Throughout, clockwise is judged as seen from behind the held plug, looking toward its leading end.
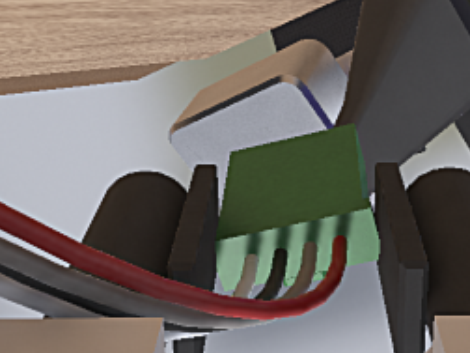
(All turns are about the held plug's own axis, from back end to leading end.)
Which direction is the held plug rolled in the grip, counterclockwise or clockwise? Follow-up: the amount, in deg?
14 degrees counterclockwise
